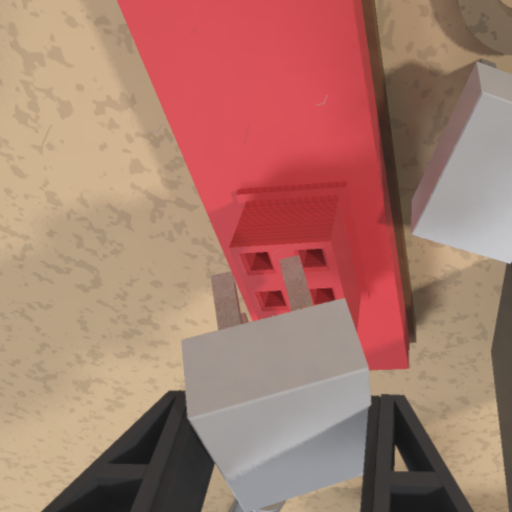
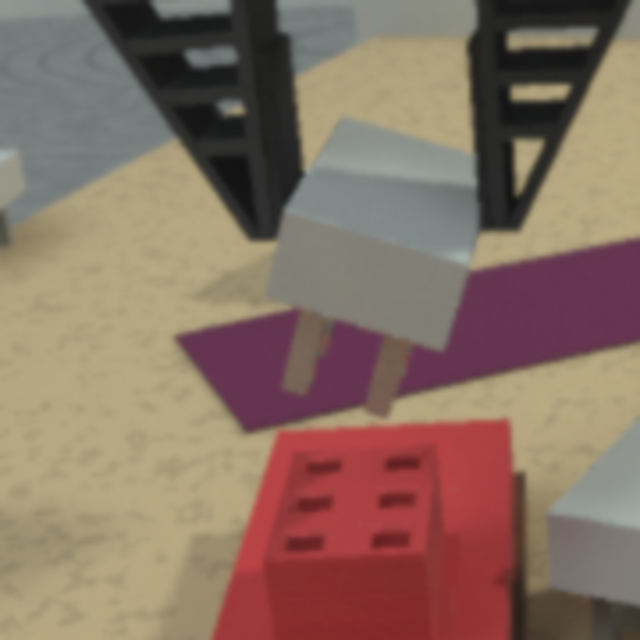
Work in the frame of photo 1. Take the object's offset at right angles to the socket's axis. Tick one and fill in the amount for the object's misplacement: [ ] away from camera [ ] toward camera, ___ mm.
Toward camera, 12.7 mm
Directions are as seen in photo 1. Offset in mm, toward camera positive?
12.7 mm
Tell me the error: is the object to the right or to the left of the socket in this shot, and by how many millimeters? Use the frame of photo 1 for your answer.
To the left, 5.2 millimeters
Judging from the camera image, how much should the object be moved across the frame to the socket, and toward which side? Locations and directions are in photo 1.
5.2 mm toward the right
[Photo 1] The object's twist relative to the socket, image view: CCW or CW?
CW
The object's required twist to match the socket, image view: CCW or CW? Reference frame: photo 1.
CCW
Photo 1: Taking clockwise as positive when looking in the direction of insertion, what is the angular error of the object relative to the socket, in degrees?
5°
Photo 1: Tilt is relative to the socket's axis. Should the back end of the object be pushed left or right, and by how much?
Left, 21°
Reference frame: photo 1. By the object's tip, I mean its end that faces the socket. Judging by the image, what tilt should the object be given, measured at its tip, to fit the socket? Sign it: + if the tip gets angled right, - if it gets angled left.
21°
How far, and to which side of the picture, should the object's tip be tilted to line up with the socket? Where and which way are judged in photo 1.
21° to the right
